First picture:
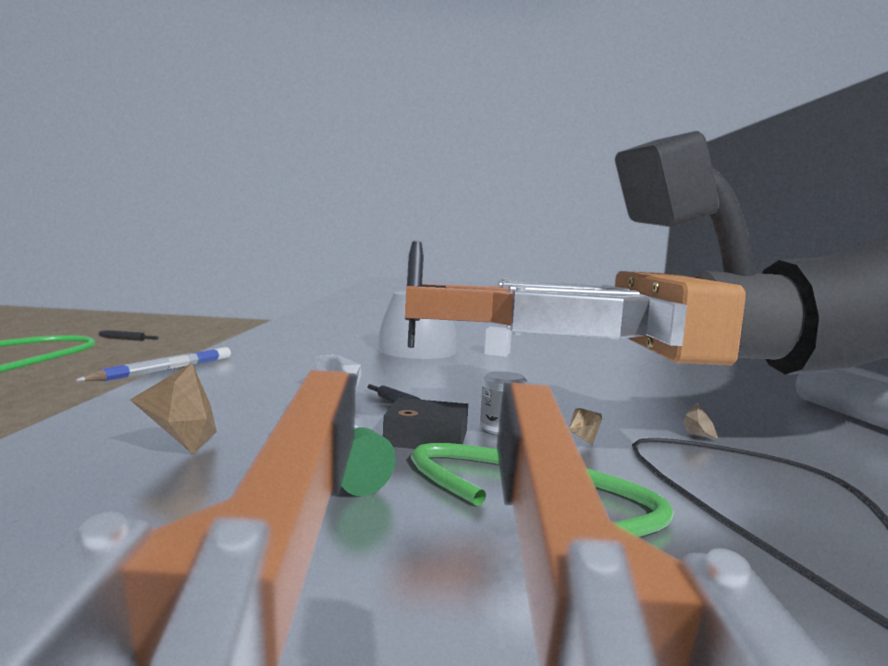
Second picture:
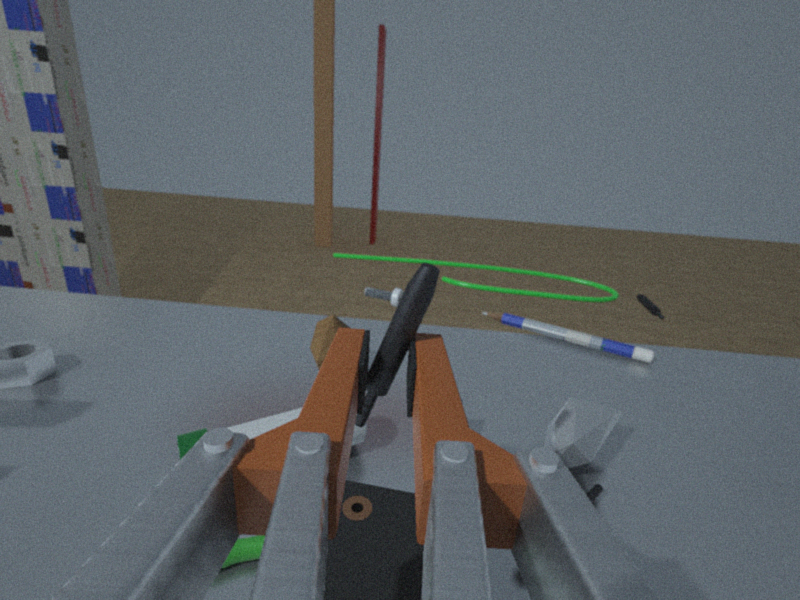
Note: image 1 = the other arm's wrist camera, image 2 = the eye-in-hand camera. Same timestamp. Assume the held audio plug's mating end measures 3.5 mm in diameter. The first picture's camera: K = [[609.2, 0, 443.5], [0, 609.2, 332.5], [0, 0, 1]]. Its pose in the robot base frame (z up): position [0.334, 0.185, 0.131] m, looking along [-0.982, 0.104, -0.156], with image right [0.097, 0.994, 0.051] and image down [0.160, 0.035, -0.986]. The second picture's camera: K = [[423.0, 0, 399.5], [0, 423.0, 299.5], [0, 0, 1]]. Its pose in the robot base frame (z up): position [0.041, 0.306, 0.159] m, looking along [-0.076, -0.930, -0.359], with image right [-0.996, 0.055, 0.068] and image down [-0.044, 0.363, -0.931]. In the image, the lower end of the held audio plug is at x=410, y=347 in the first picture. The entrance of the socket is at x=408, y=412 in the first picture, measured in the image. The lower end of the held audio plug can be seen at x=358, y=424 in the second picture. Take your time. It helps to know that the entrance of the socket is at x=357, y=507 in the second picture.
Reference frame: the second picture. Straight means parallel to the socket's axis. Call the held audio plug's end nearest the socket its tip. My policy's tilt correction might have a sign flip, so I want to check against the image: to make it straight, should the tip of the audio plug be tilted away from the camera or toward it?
The tip should be tilted toward the camera.
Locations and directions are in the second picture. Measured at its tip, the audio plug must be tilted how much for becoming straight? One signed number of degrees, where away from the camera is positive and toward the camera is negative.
-2.0°
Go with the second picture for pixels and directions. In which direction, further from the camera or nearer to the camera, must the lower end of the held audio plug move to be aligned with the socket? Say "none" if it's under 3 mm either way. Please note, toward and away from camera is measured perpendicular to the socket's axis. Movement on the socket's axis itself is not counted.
none
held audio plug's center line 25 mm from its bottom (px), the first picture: x=413, y=297
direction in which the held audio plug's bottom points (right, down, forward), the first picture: [-0.05, 0.98, -0.17]
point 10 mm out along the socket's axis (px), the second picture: x=358, y=484
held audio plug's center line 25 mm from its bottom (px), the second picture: x=389, y=356
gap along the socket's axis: 33 mm
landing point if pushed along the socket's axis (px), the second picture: x=355, y=507
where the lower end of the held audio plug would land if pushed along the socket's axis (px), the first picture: x=407, y=413
